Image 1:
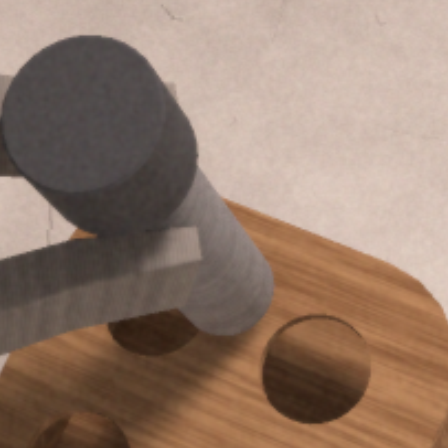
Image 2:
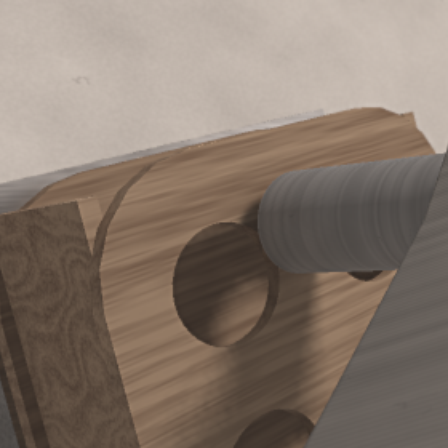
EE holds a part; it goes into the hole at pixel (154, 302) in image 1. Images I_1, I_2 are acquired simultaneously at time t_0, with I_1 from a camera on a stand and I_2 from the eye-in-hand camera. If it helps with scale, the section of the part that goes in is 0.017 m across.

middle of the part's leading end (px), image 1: [226, 288]
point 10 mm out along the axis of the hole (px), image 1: [141, 286]
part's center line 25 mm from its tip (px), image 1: [194, 249]
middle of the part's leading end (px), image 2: [299, 221]
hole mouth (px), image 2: [228, 283]
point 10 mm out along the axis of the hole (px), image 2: [269, 280]
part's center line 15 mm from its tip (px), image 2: [365, 216]
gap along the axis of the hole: 5 mm
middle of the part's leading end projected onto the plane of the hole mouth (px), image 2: [280, 224]
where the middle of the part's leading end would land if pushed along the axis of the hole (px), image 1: [231, 296]
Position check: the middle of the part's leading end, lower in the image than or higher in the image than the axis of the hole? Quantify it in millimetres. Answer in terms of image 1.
0 mm
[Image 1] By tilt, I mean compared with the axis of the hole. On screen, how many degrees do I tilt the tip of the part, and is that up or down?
3°, down
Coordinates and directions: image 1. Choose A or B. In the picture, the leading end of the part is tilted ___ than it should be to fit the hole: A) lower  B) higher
B
